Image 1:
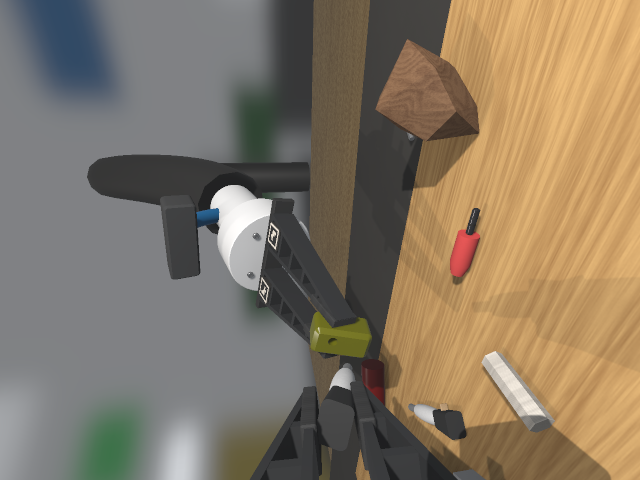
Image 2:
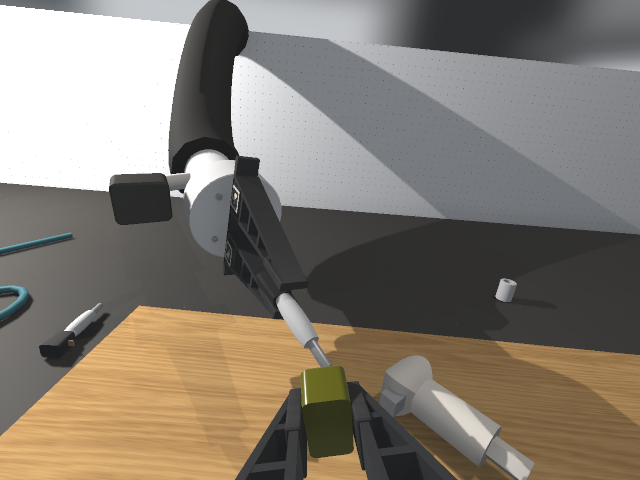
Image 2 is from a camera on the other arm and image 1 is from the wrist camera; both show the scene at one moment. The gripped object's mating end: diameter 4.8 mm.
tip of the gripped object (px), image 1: (347,368)
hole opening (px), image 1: (332,341)
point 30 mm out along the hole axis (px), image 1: (339,388)
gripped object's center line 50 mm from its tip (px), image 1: (337,409)
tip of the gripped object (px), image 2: (328,368)
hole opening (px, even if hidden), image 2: (318,382)
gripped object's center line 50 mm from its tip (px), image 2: (276,289)
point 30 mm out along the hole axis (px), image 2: (313,329)
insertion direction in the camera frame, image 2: [0.06, 0.45, -0.89]
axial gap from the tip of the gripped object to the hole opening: 12.4 mm
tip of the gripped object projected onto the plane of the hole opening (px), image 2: (331,393)
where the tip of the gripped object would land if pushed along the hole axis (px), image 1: (344,350)

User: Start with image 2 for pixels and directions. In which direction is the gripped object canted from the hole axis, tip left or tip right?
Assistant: right

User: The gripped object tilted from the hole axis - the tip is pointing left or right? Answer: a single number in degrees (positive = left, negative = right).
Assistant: -26

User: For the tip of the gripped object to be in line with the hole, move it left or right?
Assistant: left

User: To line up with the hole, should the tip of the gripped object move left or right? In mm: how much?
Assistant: left, 4.6 mm

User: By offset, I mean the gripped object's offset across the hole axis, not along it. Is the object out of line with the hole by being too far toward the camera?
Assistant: No

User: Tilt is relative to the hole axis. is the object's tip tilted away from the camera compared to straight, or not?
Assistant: yes

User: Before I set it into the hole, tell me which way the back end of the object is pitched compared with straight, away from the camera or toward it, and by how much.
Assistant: Toward the camera by 20°

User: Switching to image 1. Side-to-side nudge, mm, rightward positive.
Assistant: -5.3 mm

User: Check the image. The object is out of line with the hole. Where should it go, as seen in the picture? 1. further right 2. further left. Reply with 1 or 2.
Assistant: 2
